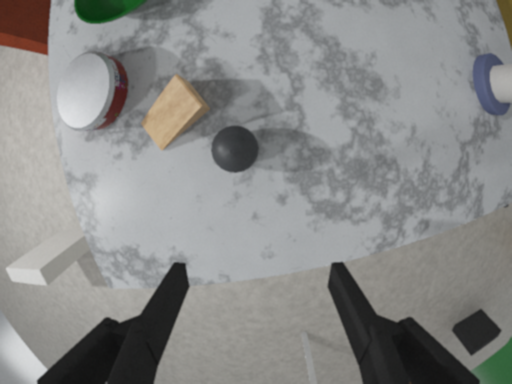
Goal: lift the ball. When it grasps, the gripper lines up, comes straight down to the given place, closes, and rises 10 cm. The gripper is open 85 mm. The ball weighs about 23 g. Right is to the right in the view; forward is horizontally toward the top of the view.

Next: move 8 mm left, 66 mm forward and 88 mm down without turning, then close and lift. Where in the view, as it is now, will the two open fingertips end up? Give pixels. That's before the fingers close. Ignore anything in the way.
(200, 149) and (298, 148)

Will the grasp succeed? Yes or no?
Yes

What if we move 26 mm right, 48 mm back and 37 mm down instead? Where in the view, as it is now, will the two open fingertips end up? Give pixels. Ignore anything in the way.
(237, 297) and (338, 293)

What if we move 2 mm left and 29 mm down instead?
(195, 251) and (315, 251)

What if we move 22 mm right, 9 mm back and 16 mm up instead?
(220, 306) and (367, 299)

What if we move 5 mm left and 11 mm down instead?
(185, 265) and (317, 265)
